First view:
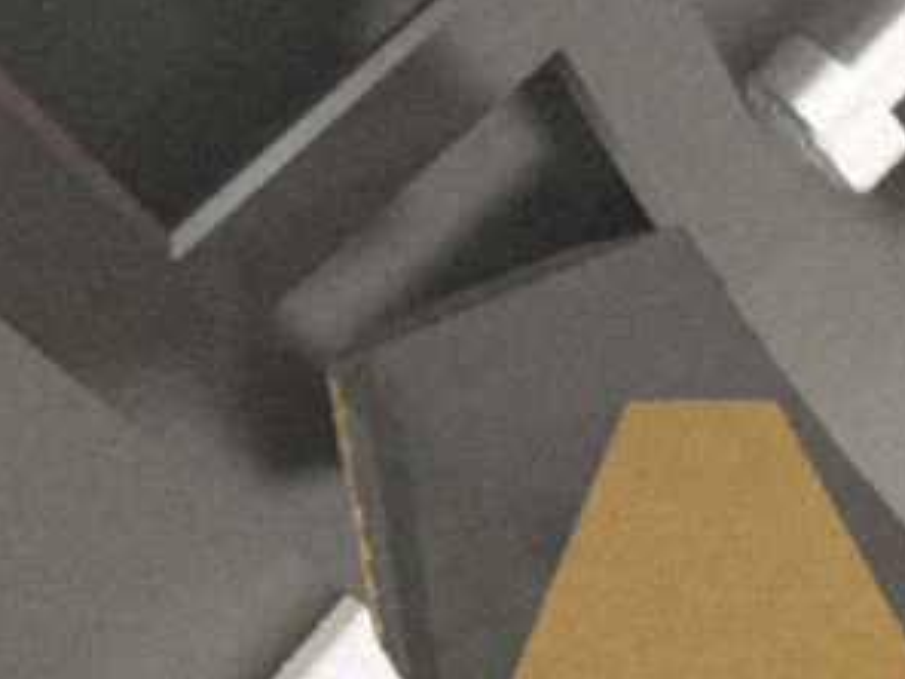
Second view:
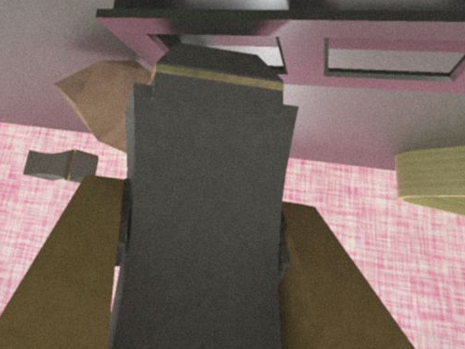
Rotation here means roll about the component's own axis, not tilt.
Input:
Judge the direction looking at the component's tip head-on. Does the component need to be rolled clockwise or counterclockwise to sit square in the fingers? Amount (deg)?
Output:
0°
